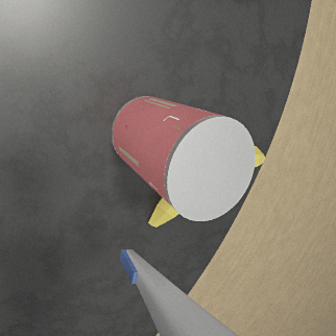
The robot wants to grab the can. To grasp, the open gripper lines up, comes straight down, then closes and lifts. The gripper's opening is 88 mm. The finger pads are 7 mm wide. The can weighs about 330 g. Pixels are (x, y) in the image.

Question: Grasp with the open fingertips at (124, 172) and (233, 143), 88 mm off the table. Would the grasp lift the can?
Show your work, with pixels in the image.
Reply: Way in: clear.
The fingers overlap it by 34 mm from their tips.
Width at the pads: 66 mm
Once gripped, the pads press on it head-on.
Weight: about 330 g
Center of mass: (172, 147), 0 mm horizontally from the middle of where it's gripped
The pads can hold that.
Answer: Yes
